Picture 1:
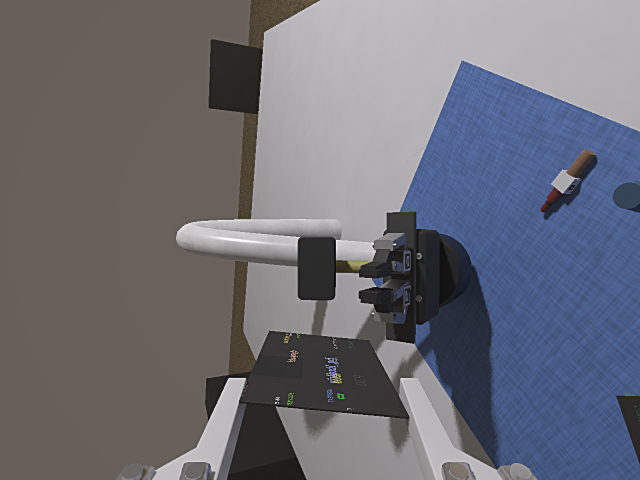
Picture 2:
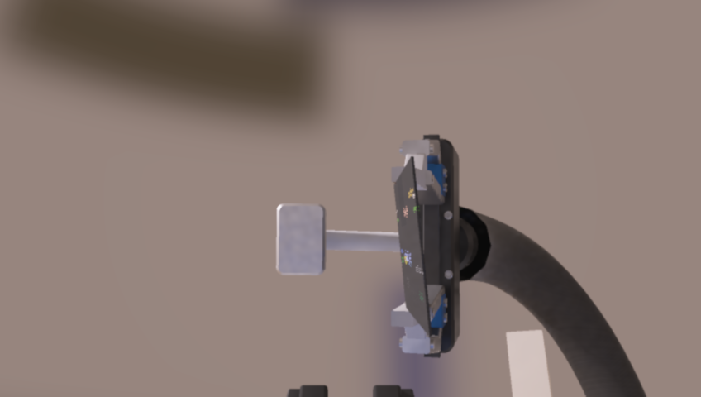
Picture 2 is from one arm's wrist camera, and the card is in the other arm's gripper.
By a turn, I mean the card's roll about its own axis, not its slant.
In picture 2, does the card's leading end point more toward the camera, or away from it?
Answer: Toward

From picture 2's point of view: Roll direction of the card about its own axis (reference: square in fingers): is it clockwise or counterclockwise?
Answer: Counterclockwise

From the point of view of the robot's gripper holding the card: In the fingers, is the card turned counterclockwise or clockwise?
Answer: Clockwise

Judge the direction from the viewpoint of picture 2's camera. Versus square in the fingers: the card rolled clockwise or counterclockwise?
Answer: Counterclockwise
